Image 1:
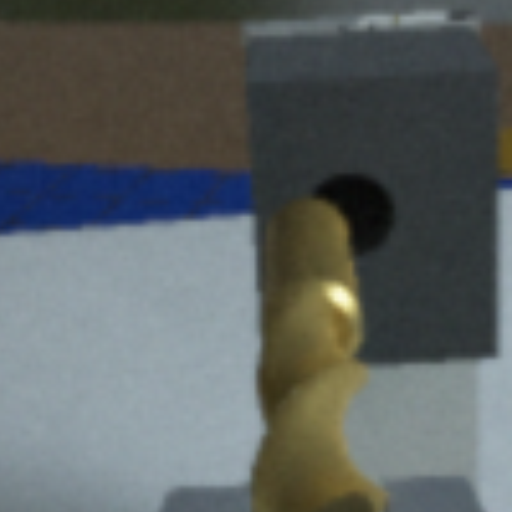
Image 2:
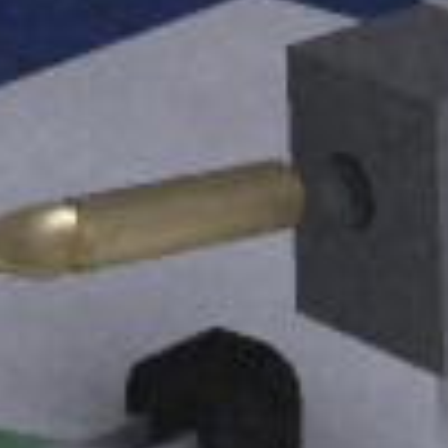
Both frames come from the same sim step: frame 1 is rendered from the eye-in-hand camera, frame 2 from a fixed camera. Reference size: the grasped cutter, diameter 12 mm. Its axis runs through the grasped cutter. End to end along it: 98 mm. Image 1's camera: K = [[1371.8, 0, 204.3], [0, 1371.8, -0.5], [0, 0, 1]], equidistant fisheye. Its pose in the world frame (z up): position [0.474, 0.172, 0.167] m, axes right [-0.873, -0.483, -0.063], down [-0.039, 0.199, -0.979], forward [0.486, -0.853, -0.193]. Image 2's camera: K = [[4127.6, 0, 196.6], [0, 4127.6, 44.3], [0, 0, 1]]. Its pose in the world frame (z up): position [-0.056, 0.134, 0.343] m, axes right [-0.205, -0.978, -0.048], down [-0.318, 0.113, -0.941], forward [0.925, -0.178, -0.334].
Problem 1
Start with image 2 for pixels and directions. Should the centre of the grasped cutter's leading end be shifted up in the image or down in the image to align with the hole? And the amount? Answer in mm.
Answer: down, 3 mm
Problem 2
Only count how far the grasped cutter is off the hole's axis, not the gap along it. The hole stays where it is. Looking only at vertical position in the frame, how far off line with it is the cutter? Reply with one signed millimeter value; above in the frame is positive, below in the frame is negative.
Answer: +3 mm
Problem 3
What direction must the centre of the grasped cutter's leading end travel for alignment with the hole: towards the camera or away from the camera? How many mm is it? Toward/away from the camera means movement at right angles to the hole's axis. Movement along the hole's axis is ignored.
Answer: towards, 6 mm
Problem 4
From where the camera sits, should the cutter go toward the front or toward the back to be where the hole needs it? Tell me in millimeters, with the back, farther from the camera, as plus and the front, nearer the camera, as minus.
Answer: -6 mm
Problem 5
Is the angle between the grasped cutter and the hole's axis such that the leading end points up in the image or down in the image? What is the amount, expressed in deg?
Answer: down, 5.7°
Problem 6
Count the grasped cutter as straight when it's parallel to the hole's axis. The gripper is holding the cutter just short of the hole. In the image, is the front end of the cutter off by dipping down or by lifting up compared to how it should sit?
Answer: down
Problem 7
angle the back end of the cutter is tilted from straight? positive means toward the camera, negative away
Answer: +3.1°
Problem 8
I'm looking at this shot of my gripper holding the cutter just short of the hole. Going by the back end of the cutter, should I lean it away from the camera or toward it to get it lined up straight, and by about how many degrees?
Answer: Away from the camera, 3.1°
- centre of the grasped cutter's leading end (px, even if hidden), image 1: (306, 235)
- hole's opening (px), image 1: (349, 215)
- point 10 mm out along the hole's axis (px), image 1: (353, 239)
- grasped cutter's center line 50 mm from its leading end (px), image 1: (311, 348)
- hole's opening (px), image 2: (347, 192)
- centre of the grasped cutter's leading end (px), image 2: (285, 193)
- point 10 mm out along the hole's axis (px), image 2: (299, 208)
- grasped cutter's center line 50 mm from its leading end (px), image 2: (35, 242)
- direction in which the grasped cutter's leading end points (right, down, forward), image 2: [0.79, -0.13, 0.60]
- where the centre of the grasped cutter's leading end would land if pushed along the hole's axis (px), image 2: (321, 181)
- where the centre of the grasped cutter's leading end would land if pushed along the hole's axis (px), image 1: (305, 217)
